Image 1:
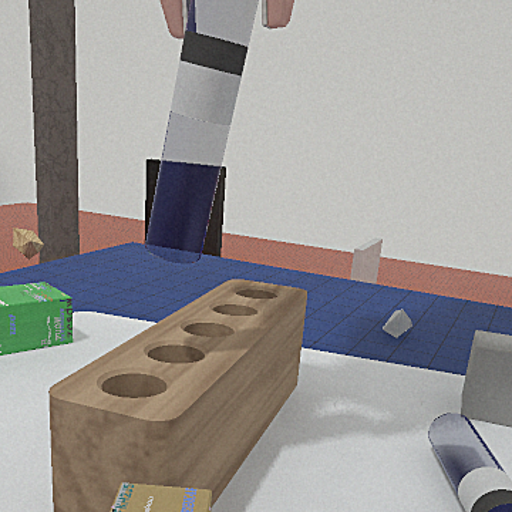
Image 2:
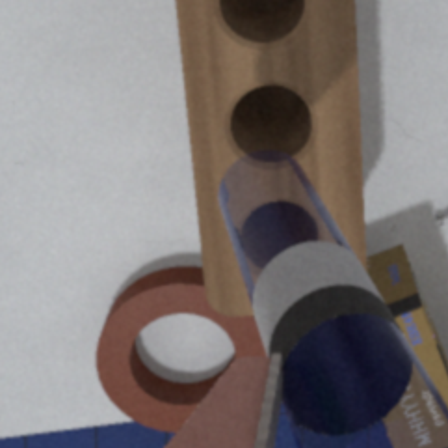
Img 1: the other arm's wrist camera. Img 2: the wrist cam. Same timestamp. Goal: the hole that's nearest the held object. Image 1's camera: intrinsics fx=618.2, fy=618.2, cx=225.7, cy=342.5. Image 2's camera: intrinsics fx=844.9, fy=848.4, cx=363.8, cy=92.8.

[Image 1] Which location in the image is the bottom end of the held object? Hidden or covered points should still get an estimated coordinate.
(172, 254)
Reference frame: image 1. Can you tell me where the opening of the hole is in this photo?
(176, 351)
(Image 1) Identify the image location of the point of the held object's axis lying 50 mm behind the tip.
(204, 97)
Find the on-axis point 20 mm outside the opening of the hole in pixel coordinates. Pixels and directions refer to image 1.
(178, 296)
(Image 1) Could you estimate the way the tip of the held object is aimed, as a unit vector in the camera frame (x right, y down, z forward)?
[-0.23, 0.89, 0.40]
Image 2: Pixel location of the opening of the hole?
(271, 126)
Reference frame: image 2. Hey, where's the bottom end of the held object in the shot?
(263, 190)
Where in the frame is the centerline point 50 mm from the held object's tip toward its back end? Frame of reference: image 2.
(319, 314)
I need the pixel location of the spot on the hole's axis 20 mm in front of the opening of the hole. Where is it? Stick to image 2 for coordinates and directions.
(271, 154)
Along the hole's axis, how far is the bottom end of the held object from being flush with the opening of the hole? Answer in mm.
35.0 mm
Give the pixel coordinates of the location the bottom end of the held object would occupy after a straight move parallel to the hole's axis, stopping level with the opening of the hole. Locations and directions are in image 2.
(265, 135)
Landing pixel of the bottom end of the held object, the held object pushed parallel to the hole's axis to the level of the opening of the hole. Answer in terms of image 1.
(169, 352)
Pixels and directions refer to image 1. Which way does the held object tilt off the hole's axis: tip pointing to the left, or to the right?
left
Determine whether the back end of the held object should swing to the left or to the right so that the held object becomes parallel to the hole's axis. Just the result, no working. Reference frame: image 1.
left
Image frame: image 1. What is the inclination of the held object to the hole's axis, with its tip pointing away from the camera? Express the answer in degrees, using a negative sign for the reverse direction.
5
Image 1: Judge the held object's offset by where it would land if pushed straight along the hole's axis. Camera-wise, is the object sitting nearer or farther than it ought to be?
nearer
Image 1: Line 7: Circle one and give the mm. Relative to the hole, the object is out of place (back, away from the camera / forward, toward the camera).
Forward, toward the camera, 1.5 mm
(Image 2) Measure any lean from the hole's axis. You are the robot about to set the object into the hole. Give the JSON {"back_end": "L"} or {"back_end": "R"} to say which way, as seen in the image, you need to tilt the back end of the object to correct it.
{"back_end": "L"}
